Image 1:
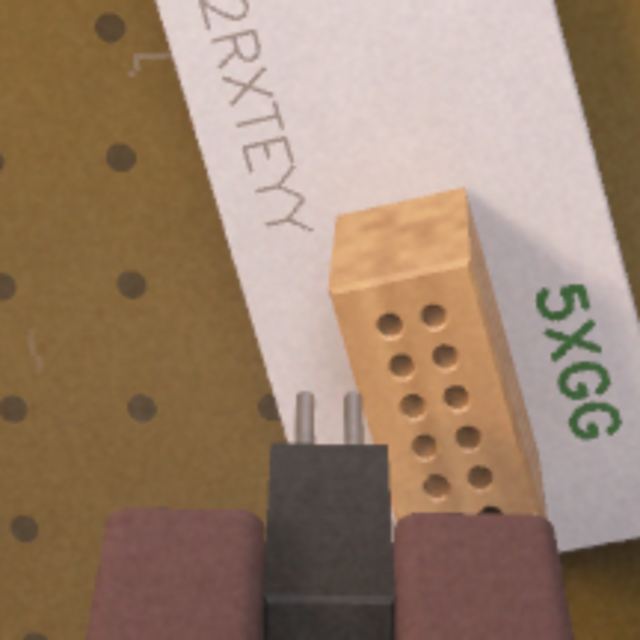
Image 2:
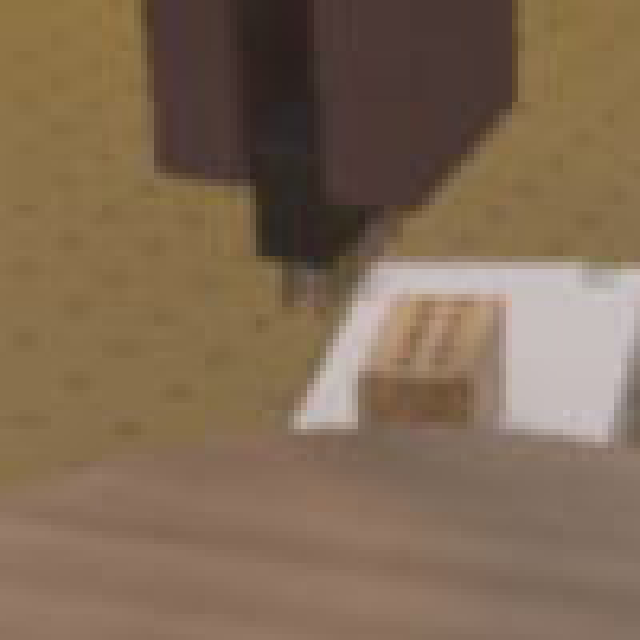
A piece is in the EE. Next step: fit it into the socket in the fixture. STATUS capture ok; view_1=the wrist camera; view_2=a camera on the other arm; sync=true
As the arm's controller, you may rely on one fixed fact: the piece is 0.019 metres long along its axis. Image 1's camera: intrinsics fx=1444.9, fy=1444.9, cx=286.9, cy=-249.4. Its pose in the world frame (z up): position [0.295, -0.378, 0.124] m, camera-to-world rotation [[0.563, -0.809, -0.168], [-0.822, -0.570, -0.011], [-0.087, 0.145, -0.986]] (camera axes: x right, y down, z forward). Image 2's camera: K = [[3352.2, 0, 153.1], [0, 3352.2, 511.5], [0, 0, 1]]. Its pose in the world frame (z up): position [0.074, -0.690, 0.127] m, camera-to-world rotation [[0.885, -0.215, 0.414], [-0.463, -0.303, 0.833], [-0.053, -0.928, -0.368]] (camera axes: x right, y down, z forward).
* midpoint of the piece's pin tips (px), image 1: (329, 492)
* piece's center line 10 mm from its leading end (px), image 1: (329, 610)
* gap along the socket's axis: 6.0 mm
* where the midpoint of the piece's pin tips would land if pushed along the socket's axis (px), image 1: (333, 443)
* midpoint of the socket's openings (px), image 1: (441, 423)
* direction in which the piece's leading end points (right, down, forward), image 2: [0.08, 0.84, 0.53]
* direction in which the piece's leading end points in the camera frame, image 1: [0.03, -0.32, 0.95]
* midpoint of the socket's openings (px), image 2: (432, 332)
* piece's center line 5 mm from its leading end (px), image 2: (341, 228)
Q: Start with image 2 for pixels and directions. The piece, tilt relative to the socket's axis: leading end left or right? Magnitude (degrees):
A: right, 1°
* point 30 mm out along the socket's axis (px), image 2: (425, 36)
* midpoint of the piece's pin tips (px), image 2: (344, 272)
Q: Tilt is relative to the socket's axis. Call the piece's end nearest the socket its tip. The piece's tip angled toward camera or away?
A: away
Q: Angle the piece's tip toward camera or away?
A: toward
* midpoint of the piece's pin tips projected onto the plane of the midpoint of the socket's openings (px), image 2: (346, 330)
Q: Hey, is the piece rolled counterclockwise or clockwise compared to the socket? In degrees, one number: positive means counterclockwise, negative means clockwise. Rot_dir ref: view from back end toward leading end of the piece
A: -16
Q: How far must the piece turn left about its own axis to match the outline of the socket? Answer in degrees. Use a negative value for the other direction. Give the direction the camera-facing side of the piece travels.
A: -16
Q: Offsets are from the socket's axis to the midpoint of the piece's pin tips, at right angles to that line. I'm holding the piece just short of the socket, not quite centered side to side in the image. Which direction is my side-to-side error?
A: Leftward.
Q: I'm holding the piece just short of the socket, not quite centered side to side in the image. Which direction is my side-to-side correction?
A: Rightward.
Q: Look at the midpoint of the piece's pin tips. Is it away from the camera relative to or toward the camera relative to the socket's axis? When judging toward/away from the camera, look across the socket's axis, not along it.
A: away
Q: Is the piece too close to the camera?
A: No.
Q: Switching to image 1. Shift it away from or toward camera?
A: Toward
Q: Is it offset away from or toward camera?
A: Away
